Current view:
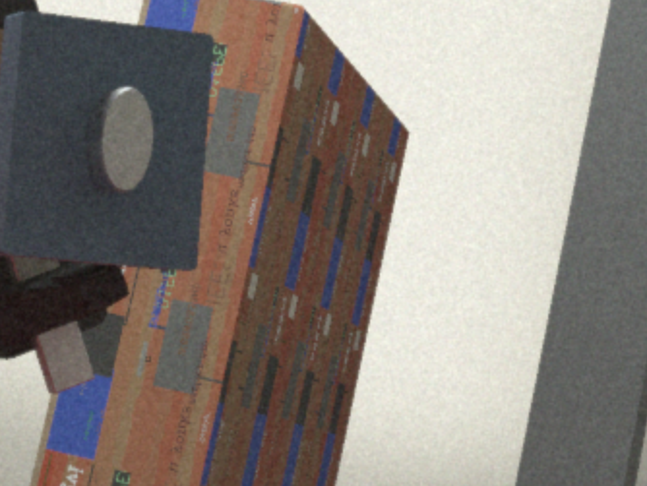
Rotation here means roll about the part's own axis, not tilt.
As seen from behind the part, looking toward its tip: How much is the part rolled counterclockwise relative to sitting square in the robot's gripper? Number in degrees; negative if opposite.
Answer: 24

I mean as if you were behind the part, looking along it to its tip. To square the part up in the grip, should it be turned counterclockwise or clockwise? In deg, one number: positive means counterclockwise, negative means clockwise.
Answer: -24

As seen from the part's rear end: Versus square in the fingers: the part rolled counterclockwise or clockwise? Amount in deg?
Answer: 24 degrees counterclockwise
